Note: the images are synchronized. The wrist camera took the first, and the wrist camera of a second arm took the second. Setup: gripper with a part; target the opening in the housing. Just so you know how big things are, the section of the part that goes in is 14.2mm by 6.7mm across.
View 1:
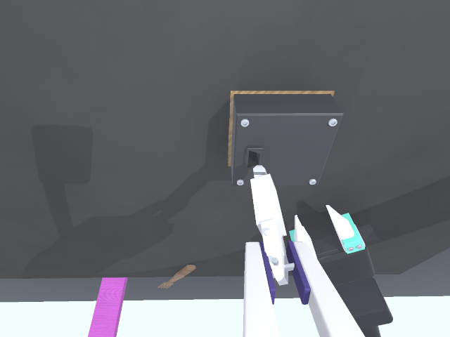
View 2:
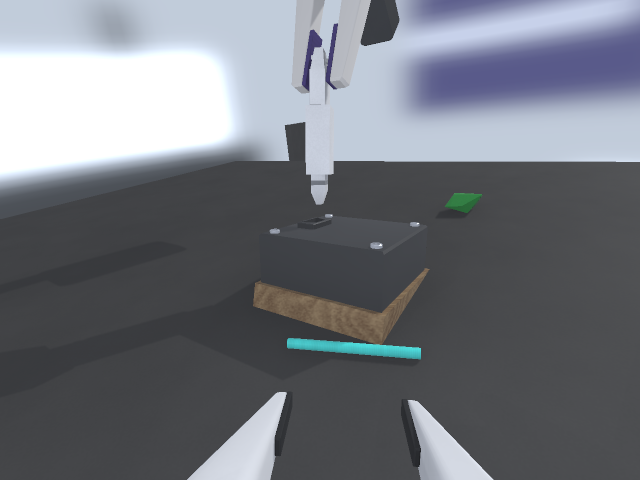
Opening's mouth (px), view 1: [253, 159]
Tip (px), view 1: [260, 168]
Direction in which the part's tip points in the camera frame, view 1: [-0.01, -0.65, 0.76]
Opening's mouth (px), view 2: [314, 220]
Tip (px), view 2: [320, 203]
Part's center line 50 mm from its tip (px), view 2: [320, 101]
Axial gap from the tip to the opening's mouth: 9.0 mm
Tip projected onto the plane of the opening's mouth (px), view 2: [320, 220]
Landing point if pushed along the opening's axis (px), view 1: [258, 158]
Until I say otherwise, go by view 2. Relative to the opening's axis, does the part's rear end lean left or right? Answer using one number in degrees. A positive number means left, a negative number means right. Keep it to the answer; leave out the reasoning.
-1
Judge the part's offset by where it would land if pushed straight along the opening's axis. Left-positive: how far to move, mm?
2.8 mm
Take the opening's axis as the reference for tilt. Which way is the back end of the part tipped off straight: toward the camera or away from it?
The back end is tipped away from the camera.
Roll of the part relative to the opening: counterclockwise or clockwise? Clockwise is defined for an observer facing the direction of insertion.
Counterclockwise
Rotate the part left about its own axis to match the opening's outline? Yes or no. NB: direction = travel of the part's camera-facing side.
Yes
